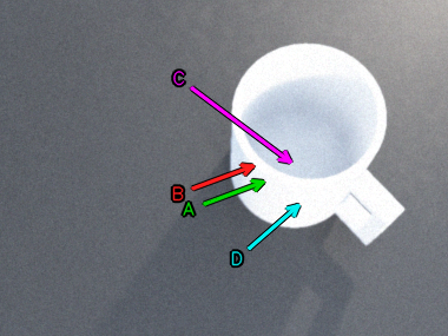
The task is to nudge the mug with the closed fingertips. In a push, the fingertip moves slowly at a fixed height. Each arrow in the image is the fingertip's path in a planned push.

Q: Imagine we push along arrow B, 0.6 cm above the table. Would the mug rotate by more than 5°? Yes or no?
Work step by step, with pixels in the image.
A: The push goes from (193, 188) to (252, 166).
In the image, it goes mostly right.
The center of mass is at (306, 154). Projected to the push's height, it's at (300, 170).
The push's line passes above the center of mass.
Pushing right, above the center of mass, turns it clockwise.
Answer: Yes
